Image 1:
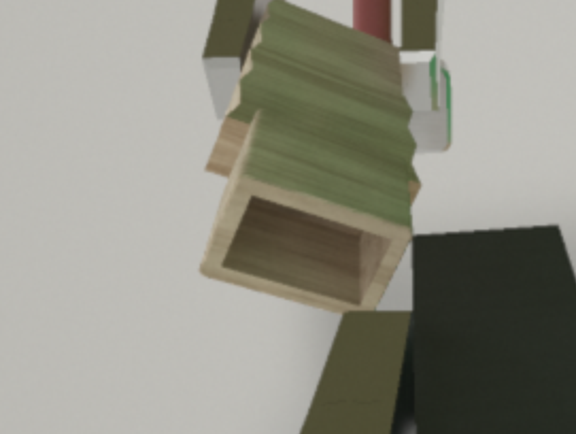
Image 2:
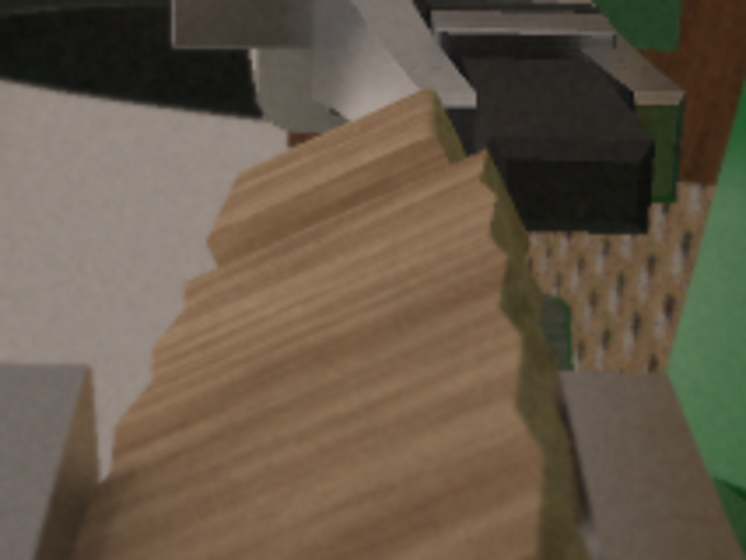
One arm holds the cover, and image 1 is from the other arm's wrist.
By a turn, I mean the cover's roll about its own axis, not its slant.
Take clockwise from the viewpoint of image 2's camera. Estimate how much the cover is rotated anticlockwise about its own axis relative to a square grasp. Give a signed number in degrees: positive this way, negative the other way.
27
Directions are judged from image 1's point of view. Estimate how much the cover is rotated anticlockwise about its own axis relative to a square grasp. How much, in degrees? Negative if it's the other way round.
-27
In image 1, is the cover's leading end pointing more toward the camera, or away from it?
toward
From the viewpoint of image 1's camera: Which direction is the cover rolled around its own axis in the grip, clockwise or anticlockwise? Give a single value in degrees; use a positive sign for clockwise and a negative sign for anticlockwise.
27
